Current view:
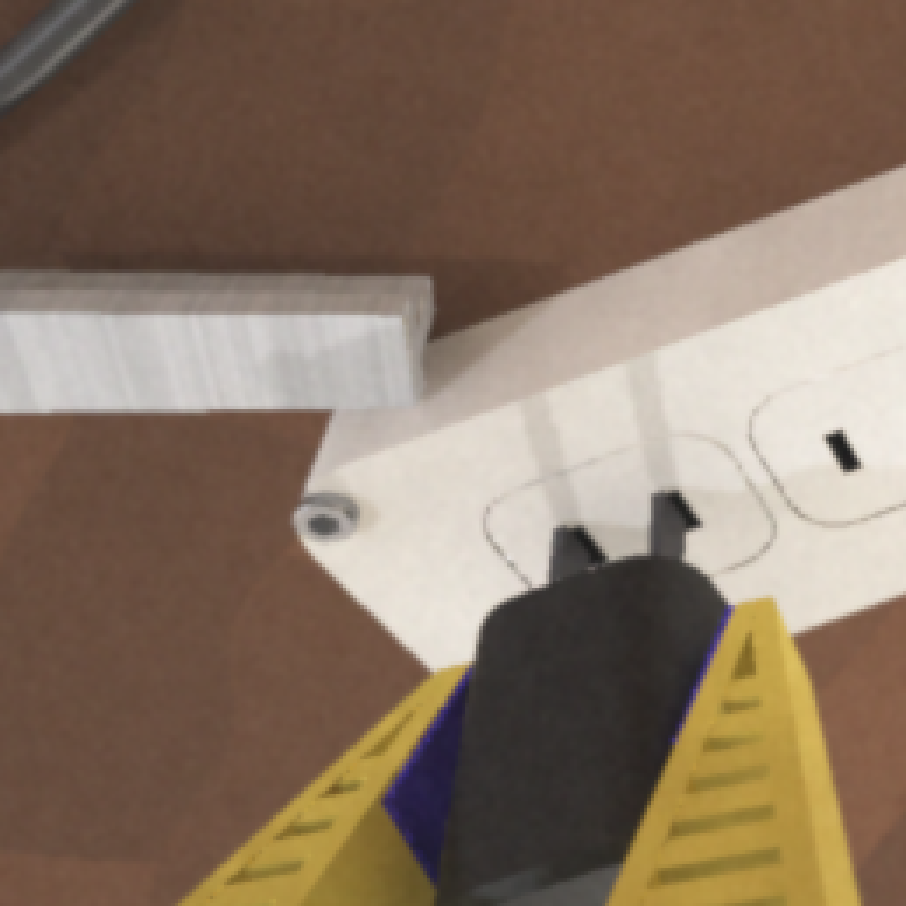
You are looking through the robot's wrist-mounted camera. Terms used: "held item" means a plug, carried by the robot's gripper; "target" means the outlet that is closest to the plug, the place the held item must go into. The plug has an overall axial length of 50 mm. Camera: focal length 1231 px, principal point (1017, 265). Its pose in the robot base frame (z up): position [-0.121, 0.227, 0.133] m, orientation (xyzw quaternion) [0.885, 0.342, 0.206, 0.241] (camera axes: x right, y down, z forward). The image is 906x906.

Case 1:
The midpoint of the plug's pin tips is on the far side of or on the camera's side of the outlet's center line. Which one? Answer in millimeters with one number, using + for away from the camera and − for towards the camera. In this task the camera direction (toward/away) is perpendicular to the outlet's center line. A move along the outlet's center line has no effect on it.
-1.5
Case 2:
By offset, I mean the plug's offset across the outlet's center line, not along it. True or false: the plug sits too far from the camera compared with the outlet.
False
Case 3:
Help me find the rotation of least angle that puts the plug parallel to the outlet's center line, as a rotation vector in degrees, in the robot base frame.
[-1, -2, 0]
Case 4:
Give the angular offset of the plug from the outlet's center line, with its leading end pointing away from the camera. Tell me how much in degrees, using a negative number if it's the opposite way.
-2
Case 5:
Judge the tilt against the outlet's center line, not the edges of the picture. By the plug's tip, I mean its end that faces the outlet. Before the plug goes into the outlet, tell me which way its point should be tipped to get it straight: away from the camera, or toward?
Away
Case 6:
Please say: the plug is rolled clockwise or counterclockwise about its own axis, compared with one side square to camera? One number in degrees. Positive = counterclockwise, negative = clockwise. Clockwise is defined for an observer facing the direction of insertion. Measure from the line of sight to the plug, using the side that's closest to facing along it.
29
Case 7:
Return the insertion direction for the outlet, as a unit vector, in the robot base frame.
[0.00, 0.00, -1.00]
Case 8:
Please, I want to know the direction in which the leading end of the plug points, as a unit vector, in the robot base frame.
[-0.03, 0.03, -1.00]
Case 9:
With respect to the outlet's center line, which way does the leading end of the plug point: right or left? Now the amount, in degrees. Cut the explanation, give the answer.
1° left
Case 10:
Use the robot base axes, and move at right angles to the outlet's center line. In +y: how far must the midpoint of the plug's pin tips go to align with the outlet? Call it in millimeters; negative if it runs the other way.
-0.3
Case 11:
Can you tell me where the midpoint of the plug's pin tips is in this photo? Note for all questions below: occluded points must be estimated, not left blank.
(620, 522)
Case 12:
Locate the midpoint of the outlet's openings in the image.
(634, 528)
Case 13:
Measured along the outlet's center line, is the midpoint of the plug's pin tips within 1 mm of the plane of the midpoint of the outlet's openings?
yes
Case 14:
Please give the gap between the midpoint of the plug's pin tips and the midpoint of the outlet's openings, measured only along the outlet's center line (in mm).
0.3
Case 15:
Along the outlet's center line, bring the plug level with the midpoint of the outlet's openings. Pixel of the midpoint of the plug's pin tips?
(620, 520)
